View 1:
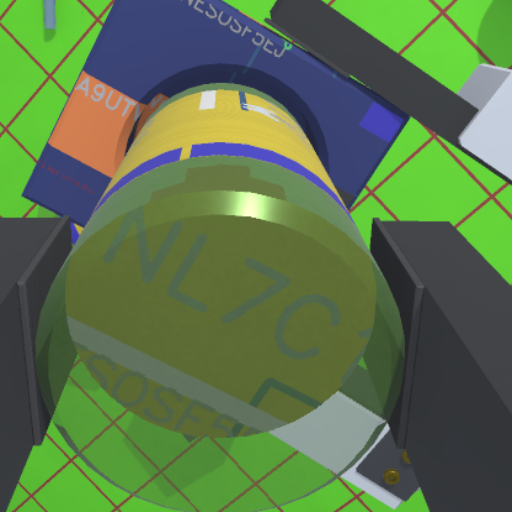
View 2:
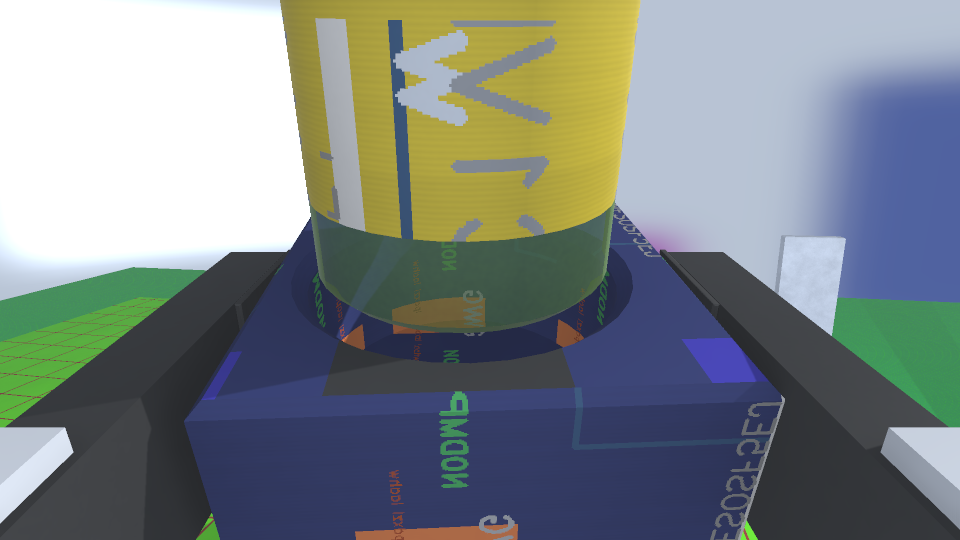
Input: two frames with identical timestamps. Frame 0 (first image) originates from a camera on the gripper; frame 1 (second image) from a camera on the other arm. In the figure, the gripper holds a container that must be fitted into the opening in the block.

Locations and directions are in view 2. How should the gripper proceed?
It's lined up and straight, so slide it straight in.
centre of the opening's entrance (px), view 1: (221, 173)
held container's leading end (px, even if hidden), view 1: (221, 173)
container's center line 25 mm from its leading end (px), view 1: (221, 206)
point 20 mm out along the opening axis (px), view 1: (221, 199)
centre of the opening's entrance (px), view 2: (463, 265)
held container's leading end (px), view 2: (463, 264)
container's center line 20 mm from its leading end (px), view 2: (462, 133)
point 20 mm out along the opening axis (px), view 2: (462, 134)
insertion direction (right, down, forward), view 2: [-0.01, 0.90, 0.45]
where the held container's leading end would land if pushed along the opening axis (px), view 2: (463, 265)
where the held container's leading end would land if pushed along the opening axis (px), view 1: (221, 173)
